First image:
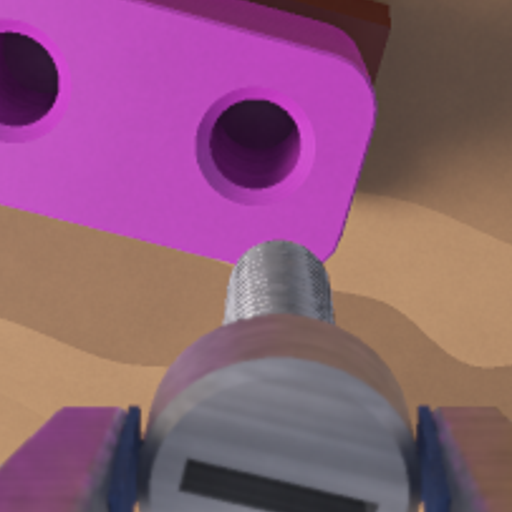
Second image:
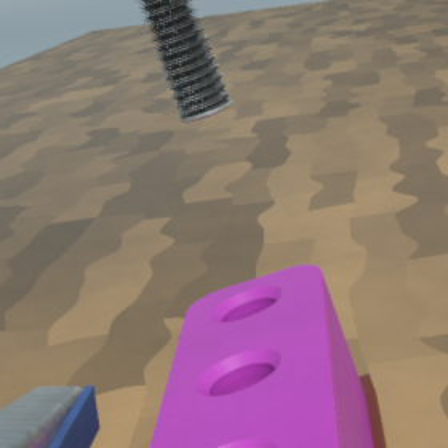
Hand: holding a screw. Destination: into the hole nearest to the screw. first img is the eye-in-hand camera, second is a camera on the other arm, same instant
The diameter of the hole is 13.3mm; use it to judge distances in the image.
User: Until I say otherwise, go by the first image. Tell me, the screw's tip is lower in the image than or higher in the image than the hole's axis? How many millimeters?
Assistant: Lower, 7.5 mm

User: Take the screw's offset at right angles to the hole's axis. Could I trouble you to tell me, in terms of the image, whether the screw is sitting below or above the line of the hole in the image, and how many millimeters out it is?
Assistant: Below, 7.5 mm

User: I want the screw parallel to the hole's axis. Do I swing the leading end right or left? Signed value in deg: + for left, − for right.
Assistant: 0

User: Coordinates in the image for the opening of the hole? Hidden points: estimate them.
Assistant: [255, 147]

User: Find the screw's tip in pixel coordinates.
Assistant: [279, 286]

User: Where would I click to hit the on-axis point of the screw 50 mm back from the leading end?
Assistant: [279, 482]

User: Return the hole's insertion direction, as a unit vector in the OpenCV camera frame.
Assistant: [0.00, -0.40, 0.92]

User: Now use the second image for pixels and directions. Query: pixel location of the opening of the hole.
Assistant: [246, 303]

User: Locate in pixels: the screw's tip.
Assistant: [207, 113]

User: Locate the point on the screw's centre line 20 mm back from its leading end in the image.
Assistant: [170, 15]

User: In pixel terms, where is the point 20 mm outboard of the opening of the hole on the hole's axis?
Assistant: [213, 221]

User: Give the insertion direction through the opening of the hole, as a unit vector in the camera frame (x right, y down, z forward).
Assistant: [0.30, 0.85, 0.44]

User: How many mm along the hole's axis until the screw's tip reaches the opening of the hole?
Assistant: 40.7 mm

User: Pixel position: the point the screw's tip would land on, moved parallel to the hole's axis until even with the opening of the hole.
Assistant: [273, 287]

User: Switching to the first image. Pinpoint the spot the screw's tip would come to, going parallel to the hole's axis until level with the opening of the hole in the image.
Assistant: [279, 198]
